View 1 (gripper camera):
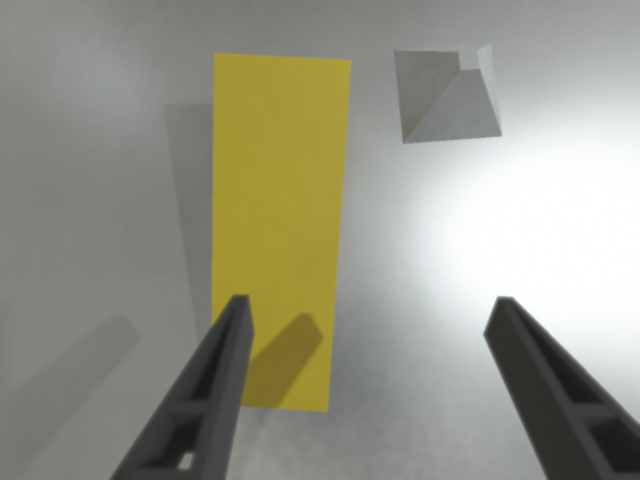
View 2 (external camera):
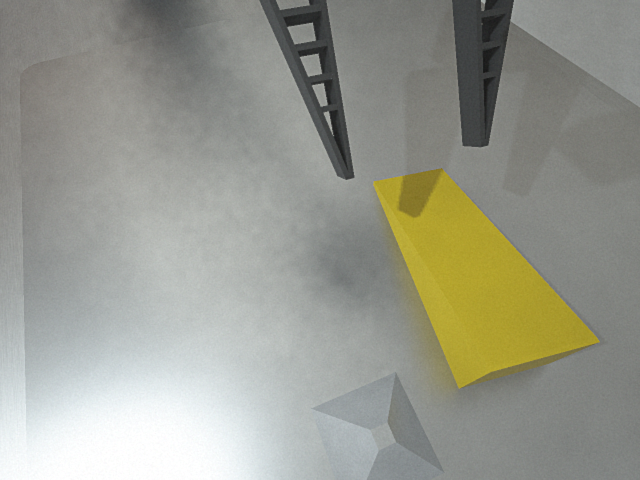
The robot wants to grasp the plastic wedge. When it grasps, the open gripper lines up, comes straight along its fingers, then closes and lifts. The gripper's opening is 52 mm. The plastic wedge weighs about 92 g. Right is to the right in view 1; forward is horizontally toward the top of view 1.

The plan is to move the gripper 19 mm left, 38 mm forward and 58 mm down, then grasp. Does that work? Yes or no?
No

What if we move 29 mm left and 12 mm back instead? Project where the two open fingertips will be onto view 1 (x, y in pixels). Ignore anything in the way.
(117, 369) and (355, 371)

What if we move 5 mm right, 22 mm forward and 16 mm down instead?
(282, 223) and (476, 224)

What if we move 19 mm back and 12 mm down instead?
(260, 387) and (471, 388)

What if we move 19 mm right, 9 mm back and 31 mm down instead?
(335, 335) and (508, 336)
